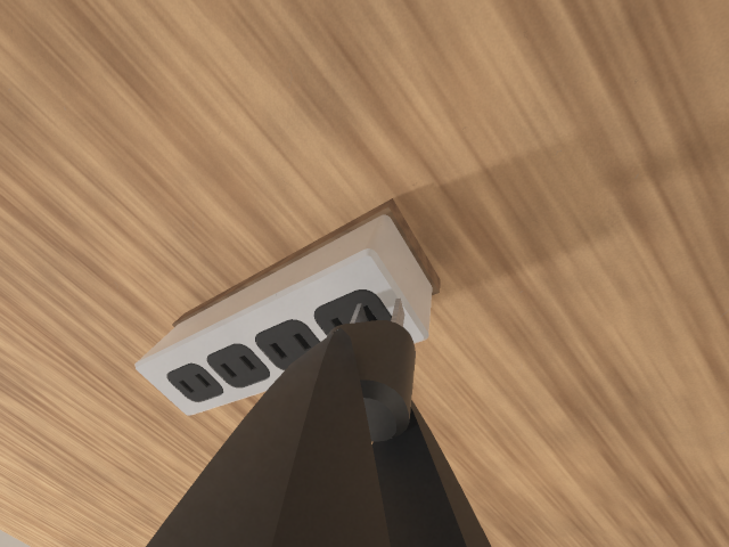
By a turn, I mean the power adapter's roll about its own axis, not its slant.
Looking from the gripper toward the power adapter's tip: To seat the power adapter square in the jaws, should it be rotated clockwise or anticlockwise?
anticlockwise

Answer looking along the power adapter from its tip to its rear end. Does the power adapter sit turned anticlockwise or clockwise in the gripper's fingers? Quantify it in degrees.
24° anticlockwise

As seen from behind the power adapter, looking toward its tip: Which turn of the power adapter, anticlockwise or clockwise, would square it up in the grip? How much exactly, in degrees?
24° anticlockwise
